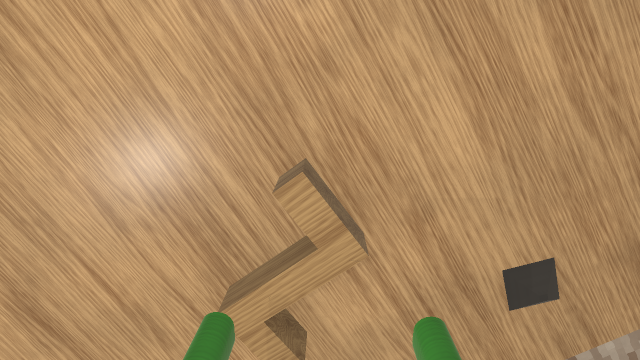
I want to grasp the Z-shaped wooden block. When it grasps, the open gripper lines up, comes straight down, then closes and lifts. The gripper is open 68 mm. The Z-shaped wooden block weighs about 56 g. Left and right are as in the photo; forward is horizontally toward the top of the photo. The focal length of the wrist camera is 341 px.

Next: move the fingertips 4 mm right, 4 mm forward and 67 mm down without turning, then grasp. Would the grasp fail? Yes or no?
No

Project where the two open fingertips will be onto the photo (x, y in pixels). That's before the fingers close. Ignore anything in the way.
(272, 238) and (392, 240)

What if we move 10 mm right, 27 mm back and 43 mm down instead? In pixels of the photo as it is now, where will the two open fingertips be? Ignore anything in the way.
(278, 313) and (407, 316)

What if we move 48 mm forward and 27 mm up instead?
(195, 255) and (451, 260)
